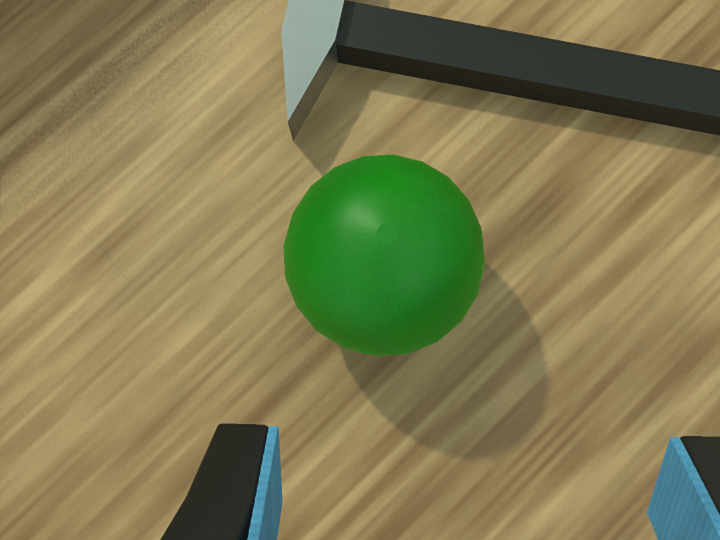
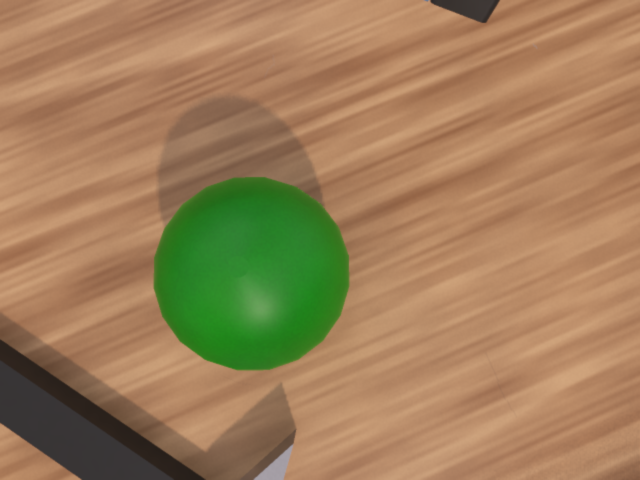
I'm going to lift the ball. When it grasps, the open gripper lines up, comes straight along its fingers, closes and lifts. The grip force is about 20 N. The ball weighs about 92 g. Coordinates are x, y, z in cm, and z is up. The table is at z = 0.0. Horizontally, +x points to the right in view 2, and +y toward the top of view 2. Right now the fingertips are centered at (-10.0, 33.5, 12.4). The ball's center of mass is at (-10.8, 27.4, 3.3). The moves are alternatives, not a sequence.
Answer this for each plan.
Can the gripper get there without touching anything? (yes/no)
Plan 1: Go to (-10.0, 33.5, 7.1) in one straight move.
yes
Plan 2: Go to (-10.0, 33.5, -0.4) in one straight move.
no
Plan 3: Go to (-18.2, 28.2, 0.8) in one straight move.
no
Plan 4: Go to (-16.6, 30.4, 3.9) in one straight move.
no
